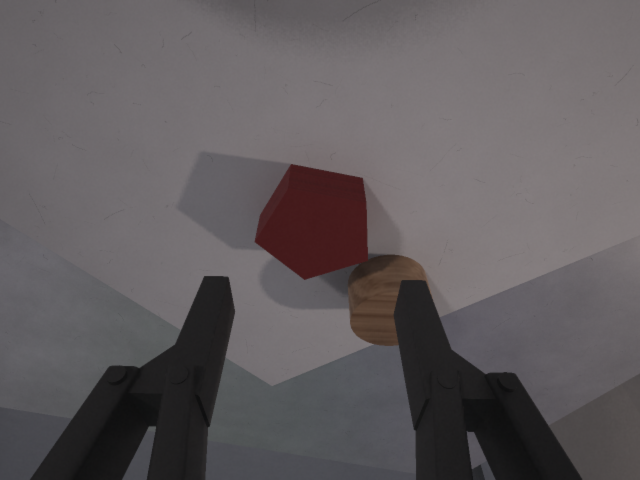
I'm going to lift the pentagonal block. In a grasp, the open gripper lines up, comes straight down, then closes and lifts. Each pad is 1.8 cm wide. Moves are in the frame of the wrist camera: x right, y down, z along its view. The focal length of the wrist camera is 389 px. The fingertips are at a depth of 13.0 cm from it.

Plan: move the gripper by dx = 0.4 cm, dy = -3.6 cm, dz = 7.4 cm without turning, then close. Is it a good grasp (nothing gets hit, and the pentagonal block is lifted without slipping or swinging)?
No

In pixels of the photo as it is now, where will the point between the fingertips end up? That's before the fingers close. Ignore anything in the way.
(324, 208)

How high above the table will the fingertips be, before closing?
1.0 cm

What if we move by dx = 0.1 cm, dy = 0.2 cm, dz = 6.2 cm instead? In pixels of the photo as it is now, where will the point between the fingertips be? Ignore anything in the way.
(318, 283)

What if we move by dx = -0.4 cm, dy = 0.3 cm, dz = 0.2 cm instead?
(302, 304)

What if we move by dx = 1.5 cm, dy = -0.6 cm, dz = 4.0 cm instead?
(351, 270)

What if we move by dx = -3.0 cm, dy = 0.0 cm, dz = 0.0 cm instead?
(225, 297)

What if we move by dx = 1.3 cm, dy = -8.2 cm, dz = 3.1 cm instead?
(347, 87)

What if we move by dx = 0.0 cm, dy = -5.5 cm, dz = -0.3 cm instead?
(314, 129)

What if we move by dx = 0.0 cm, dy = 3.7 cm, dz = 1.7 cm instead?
(315, 389)

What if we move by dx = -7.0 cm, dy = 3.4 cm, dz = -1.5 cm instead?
(75, 419)
